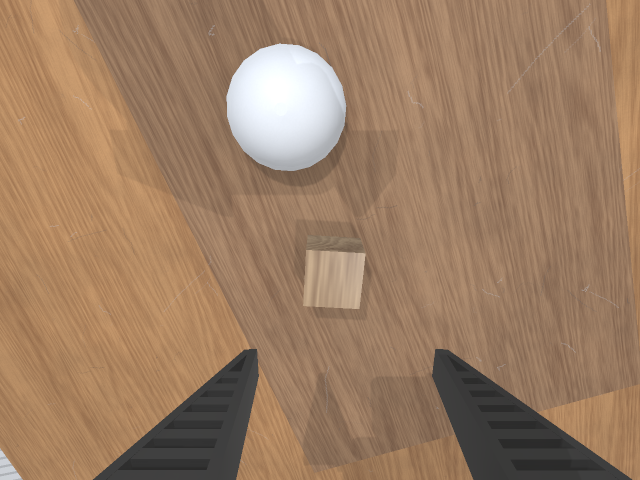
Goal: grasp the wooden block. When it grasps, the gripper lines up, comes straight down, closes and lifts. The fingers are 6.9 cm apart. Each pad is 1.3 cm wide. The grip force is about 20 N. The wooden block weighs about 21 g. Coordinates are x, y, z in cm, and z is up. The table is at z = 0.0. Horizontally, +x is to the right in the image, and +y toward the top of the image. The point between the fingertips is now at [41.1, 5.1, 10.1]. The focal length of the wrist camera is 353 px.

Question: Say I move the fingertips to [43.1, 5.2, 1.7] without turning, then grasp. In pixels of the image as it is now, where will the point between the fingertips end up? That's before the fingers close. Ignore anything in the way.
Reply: [368, 273]

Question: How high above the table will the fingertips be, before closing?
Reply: 1.7 cm

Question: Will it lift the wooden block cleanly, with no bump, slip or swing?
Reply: No.
